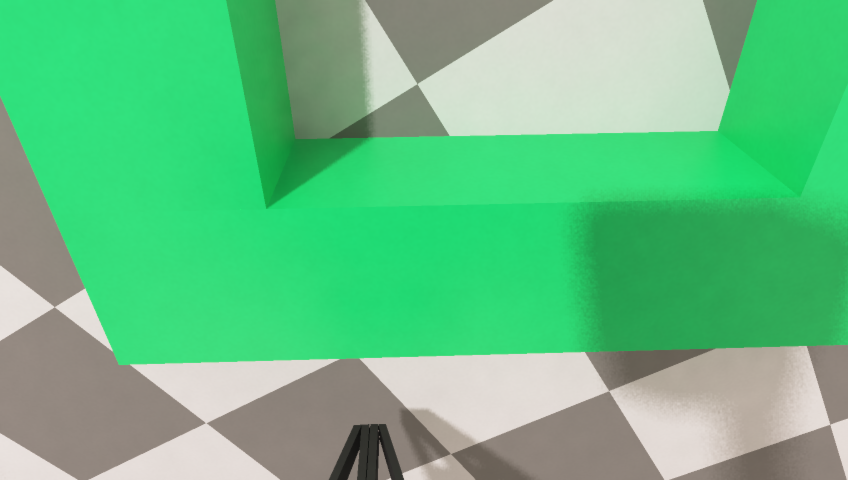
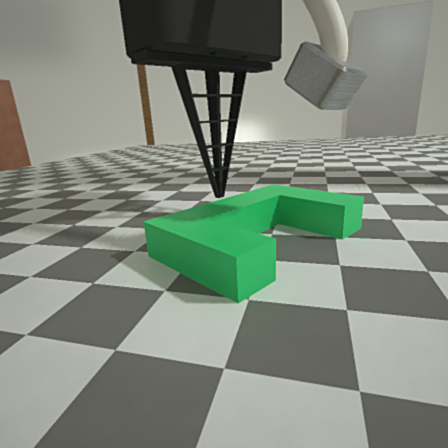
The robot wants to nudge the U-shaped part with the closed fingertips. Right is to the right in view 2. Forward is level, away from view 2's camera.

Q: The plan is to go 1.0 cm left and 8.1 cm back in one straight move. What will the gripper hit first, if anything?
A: The U-shaped part
